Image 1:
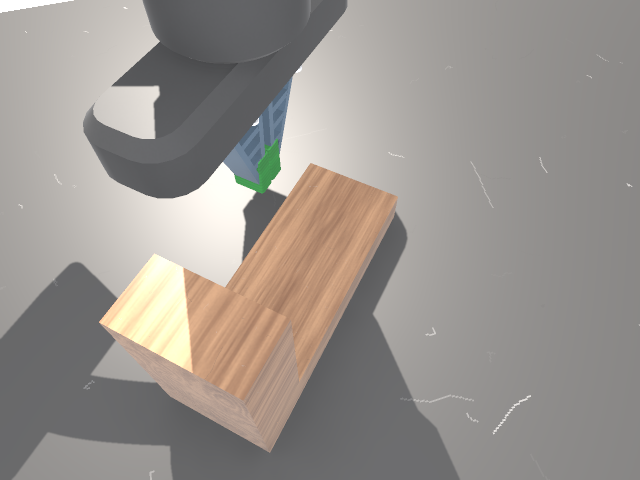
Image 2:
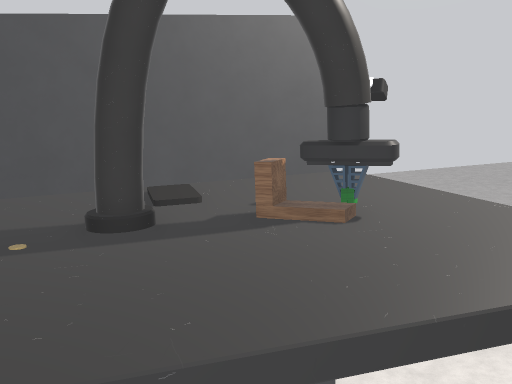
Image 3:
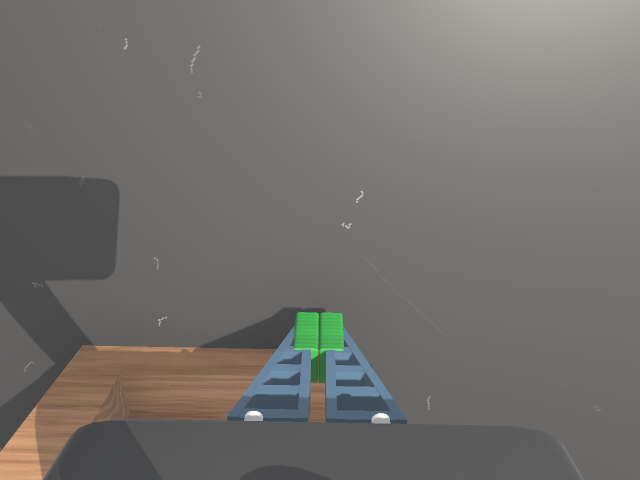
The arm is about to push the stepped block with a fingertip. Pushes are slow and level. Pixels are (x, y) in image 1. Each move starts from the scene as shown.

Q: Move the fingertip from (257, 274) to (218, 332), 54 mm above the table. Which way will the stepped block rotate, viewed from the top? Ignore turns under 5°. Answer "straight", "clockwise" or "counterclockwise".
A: straight

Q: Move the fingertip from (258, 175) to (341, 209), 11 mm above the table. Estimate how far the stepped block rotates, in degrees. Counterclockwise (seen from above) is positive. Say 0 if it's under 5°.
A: -22

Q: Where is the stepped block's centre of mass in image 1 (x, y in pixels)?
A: (266, 312)
